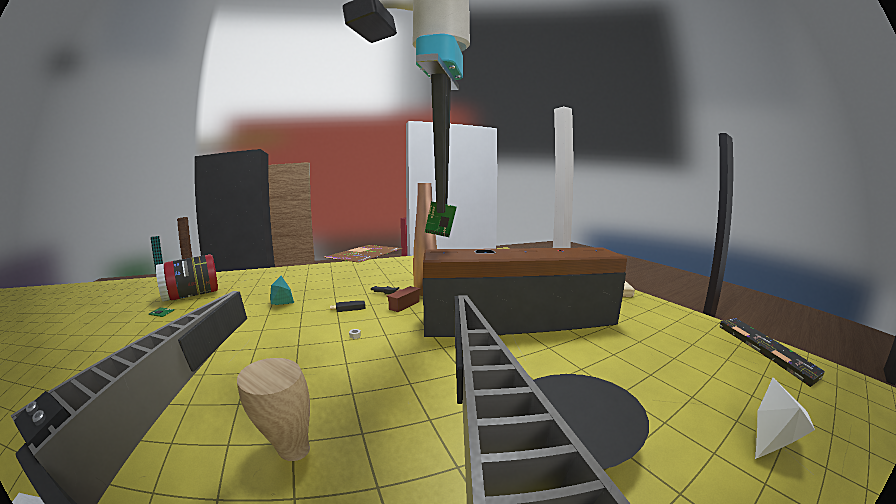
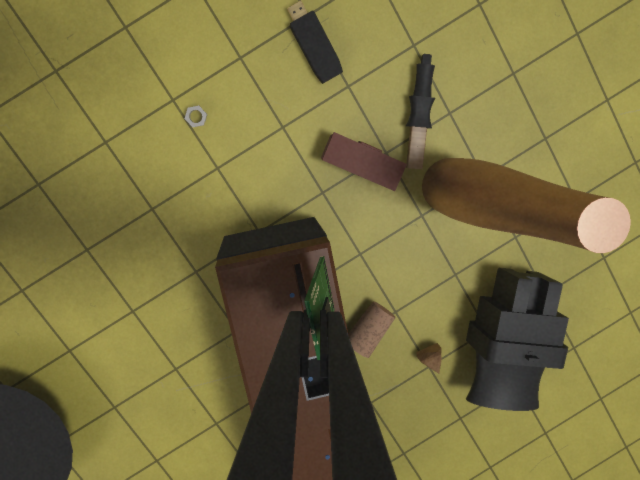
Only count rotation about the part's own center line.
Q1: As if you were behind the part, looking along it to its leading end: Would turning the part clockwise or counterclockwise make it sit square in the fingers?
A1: Clockwise

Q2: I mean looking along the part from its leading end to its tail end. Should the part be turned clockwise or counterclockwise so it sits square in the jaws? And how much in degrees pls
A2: Counterclockwise, 11°
